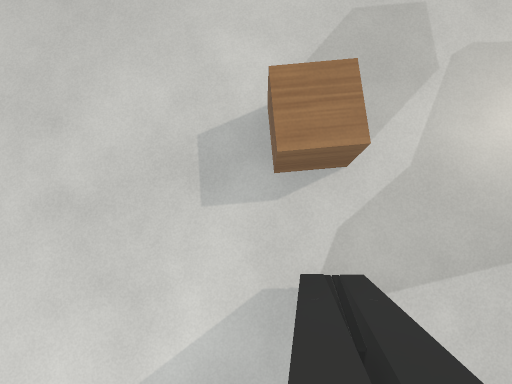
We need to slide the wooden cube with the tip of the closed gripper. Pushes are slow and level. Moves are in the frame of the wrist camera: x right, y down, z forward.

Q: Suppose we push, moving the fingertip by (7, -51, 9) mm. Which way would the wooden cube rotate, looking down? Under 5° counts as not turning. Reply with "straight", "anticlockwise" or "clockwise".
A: anticlockwise
